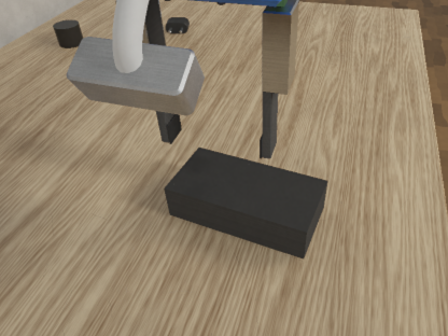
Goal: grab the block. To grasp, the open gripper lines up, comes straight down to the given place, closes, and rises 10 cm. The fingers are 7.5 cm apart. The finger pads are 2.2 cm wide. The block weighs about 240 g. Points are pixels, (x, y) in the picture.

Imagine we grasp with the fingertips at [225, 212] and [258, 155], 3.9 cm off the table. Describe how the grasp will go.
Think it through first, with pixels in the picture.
Way in: clear.
Between the pads: nothing. They close 0.5 cm short of it.
Answer: The fingers miss it, and close on air.
